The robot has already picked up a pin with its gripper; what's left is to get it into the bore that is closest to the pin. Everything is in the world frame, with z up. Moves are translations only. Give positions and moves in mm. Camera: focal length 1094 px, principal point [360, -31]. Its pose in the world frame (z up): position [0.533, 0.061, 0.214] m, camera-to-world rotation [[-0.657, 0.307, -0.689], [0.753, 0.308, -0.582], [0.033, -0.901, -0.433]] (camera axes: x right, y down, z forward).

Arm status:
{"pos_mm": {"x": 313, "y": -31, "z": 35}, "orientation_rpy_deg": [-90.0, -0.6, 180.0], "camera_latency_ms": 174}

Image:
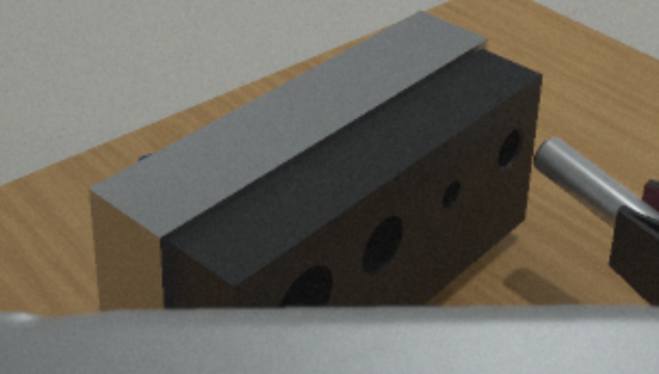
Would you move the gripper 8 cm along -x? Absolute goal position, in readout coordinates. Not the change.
{"x": 233, "y": -31, "z": 35}
